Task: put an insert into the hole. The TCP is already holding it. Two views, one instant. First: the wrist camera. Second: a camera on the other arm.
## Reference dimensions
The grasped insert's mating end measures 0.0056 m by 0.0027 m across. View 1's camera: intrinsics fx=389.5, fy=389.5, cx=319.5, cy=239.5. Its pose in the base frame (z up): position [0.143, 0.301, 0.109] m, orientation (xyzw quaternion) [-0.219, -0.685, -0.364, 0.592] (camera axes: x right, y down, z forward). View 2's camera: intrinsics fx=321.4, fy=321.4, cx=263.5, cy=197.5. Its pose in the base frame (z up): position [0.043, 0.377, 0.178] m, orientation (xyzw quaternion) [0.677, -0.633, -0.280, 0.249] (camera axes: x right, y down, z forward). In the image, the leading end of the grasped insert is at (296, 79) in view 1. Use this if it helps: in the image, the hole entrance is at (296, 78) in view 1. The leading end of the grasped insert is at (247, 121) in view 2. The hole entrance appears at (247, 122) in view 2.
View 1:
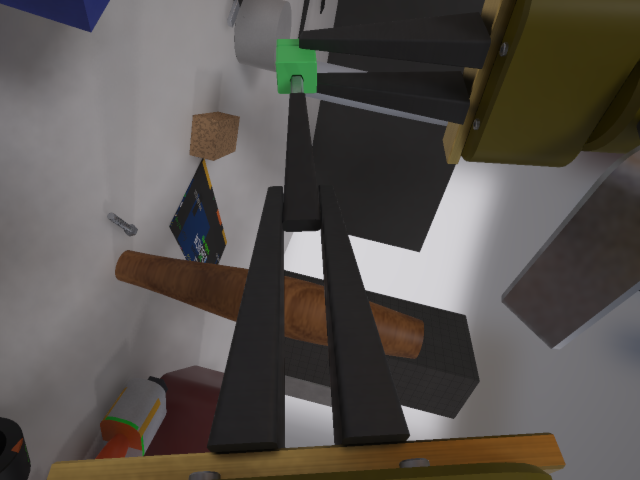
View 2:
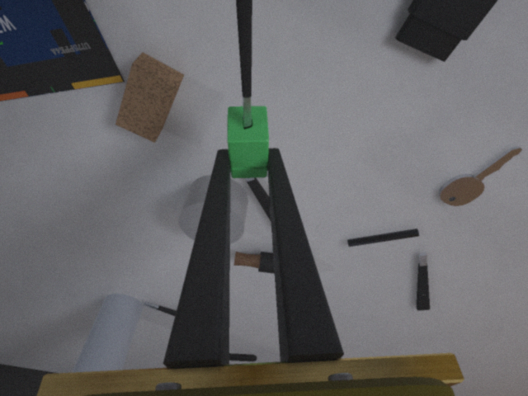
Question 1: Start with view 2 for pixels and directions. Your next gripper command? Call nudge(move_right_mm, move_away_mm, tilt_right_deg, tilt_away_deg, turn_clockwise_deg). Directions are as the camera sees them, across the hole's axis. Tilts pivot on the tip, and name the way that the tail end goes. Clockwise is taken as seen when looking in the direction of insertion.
nudge(0.0, 0.0, 0, 0, 0)
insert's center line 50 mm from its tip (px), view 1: (299, 149)
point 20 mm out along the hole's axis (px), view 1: (297, 103)
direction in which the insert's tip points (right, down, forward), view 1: [-0.06, -0.77, 0.64]
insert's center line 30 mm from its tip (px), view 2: (245, 45)
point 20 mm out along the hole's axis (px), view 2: (246, 76)
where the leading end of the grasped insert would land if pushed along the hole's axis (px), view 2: (247, 122)
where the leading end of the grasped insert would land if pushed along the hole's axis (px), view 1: (296, 78)
